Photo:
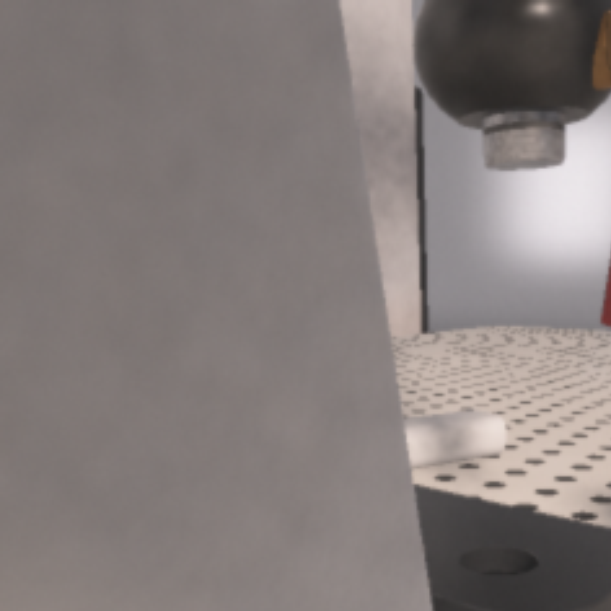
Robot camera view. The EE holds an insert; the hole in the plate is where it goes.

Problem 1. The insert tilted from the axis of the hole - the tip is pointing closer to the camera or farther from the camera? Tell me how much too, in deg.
Farther, 2 degrees
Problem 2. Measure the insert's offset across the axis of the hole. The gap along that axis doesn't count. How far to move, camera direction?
11 mm toward the camera.
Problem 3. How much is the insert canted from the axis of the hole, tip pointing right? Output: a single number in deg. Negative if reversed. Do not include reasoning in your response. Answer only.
4
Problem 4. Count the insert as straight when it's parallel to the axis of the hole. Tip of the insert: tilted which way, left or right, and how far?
4° to the right
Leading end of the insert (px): (524, 165)
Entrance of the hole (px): (498, 559)
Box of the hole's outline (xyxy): [459, 545, 538, 574]
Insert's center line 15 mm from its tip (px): (521, 36)
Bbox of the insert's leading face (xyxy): [486, 160, 562, 170]
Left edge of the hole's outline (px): (459, 558)
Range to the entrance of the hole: 12.0 cm
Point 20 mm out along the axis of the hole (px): (501, 445)
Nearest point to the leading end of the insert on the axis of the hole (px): (508, 152)
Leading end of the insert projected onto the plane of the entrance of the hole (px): (512, 538)
